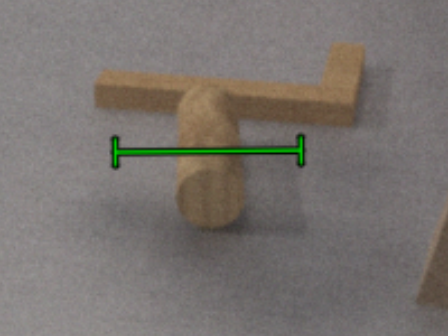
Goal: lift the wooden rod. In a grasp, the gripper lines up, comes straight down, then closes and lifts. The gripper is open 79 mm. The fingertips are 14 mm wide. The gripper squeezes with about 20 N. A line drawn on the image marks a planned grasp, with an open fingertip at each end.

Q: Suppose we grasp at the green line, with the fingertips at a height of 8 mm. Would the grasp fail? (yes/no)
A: no
